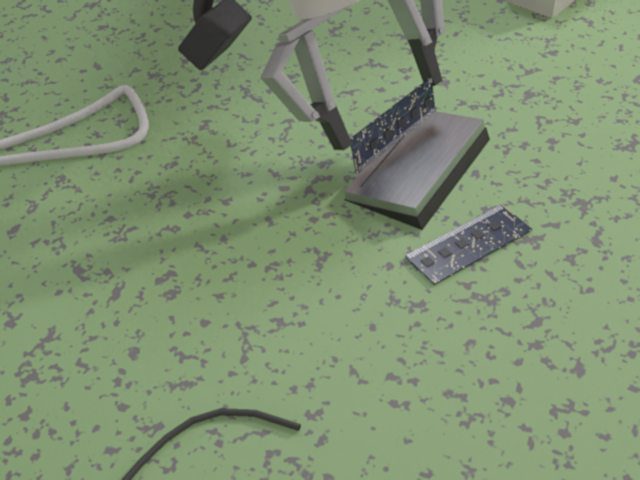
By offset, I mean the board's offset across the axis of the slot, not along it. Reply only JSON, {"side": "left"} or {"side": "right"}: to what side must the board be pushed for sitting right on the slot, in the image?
{"side": "left"}
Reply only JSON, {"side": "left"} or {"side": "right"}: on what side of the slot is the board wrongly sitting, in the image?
{"side": "right"}
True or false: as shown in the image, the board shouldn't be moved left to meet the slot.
False
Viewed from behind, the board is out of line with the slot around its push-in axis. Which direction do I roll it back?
Counterclockwise
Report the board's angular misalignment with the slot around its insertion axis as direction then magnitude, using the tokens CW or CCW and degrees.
CW 15
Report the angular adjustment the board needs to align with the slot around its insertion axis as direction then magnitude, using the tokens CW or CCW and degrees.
CCW 15
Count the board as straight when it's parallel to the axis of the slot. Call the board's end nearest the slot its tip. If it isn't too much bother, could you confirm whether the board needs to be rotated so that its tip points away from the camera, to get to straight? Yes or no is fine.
No
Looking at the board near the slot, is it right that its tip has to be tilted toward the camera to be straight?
Yes
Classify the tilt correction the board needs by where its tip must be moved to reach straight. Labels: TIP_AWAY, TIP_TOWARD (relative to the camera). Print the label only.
TIP_TOWARD
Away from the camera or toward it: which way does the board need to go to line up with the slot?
toward
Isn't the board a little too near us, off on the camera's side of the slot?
No
